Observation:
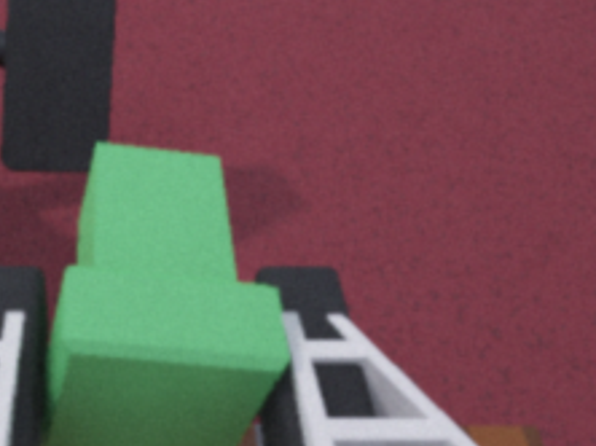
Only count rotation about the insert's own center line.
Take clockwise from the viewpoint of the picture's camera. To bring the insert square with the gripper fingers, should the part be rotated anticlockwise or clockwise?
Anticlockwise
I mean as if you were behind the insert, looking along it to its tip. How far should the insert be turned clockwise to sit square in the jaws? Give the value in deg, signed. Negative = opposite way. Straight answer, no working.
-10
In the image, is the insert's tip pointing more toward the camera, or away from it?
Away
